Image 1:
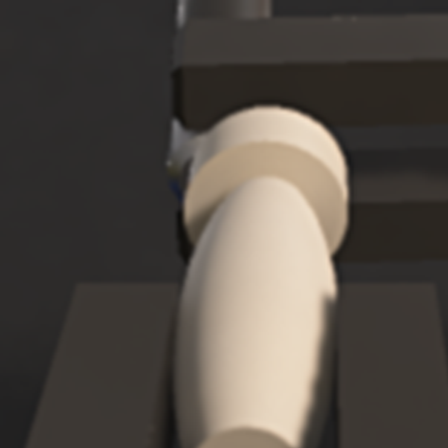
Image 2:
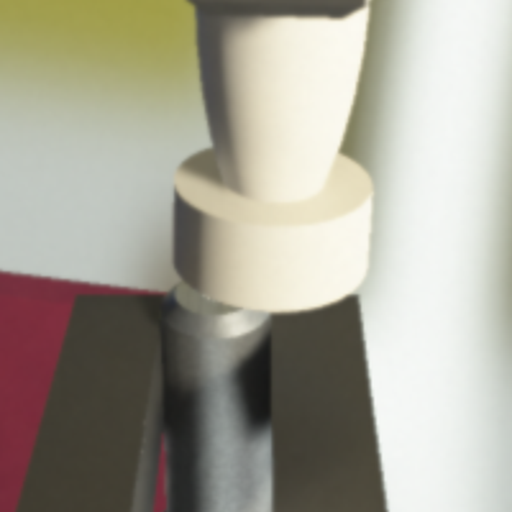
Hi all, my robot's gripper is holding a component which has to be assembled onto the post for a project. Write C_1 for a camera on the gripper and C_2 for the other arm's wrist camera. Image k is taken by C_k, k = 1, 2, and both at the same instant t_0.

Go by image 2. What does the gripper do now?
Tilt the component's tail end 2.4° left, pivoting on its leading end. Move the component 6.8 mm left and 9.4 mm farther from the camera. Then slide it straight on.

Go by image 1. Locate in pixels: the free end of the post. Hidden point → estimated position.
(211, 180)

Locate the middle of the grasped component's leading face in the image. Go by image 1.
(268, 176)

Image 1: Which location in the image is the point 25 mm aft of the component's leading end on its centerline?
(261, 272)

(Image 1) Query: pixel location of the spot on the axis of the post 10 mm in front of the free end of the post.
(208, 215)

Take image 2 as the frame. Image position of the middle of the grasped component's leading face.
(269, 259)

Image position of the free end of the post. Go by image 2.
(215, 291)

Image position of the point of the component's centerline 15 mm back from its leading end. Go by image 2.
(274, 143)

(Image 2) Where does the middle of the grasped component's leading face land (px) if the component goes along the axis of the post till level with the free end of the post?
(269, 334)

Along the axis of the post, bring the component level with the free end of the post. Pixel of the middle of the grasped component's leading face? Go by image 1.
(268, 141)
